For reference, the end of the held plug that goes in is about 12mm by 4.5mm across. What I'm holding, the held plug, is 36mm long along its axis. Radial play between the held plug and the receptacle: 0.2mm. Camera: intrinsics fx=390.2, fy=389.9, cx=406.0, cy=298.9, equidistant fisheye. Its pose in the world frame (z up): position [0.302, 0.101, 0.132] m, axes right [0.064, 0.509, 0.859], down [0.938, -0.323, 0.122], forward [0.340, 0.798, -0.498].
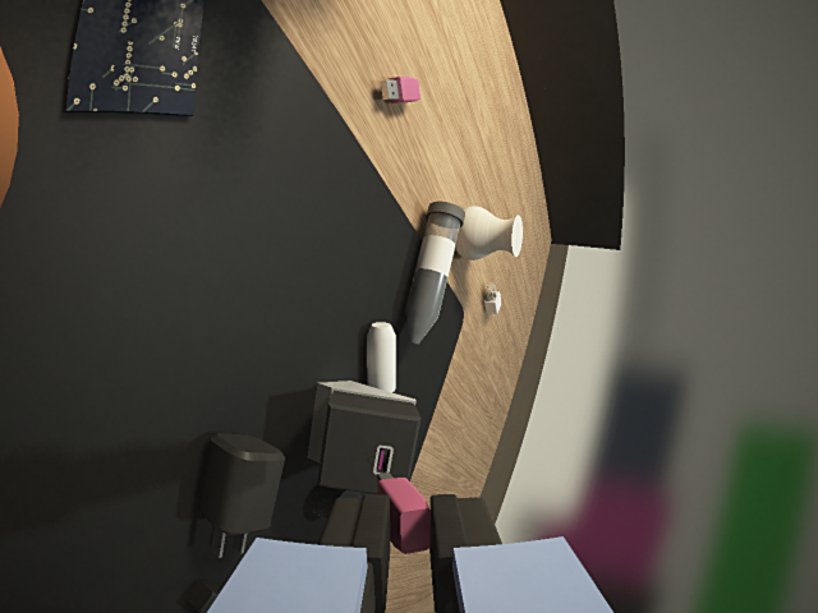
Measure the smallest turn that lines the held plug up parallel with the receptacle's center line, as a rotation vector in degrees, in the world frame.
[11, -2, 5]
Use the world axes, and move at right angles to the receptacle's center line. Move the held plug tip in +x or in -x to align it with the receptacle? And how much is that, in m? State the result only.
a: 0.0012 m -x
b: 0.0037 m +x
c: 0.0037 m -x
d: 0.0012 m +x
b
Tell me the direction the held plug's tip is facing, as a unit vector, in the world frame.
[0.39, 0.57, -0.72]
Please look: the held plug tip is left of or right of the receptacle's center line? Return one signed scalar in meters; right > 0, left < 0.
-0.0011
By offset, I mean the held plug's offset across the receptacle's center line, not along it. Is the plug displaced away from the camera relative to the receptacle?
No
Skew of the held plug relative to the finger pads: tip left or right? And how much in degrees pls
left, 18 deg
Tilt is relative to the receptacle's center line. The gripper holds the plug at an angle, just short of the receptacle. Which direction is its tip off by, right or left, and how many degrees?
Left, 12 degrees
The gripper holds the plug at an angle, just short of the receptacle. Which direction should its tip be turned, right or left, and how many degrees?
Right, 12 degrees
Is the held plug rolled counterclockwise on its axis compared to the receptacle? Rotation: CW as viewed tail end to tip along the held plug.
yes
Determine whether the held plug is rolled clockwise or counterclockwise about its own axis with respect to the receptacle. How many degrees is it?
counterclockwise, 10 deg
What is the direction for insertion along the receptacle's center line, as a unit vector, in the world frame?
[0.36, 0.73, -0.58]
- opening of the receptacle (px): (383, 460)
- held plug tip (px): (383, 487)
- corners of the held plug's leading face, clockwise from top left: (377, 473), (389, 472), (390, 501), (378, 503)
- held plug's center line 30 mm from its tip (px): (409, 522)
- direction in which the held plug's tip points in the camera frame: [-0.30, 0.10, 0.95]
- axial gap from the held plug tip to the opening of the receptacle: 0.0372 m
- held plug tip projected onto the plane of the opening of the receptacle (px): (380, 453)
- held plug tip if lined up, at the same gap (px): (387, 496)
